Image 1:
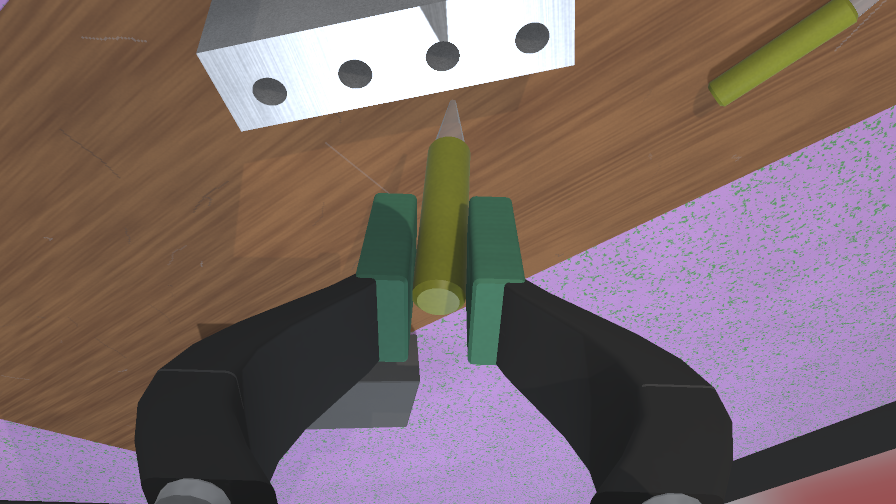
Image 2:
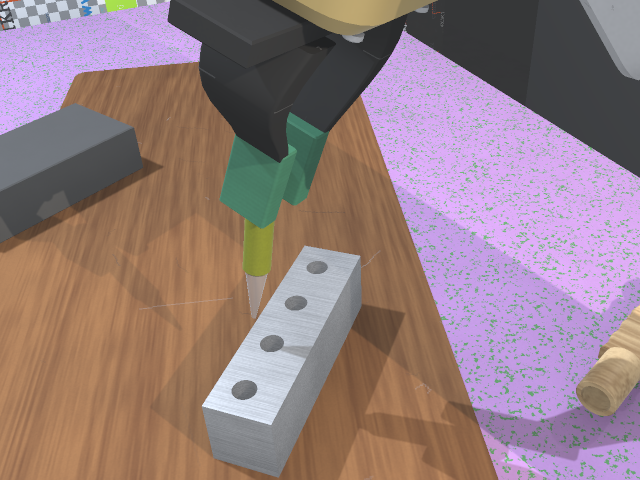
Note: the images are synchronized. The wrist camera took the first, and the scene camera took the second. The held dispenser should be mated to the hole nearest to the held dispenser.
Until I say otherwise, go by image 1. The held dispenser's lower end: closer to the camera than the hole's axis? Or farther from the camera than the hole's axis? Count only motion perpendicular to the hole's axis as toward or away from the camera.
Farther
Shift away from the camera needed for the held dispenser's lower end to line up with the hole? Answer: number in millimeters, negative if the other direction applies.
-5.3
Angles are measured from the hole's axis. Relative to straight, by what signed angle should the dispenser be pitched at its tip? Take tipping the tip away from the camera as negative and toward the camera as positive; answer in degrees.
+6°
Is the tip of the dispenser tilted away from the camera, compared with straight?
Yes
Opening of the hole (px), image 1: (442, 56)
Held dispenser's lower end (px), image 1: (452, 102)
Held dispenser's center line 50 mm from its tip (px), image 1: (441, 255)
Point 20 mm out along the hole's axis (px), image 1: (451, 108)
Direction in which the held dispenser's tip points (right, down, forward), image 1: [0.05, -0.72, 0.69]
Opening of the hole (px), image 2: (271, 343)
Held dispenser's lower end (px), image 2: (253, 317)
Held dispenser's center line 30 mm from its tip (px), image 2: (258, 241)
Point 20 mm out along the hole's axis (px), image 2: (266, 299)
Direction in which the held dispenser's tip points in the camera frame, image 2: [-0.10, 0.85, 0.52]
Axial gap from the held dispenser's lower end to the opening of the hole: 11.2 mm
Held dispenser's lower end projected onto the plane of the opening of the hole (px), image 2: (257, 341)
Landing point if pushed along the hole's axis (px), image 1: (448, 74)
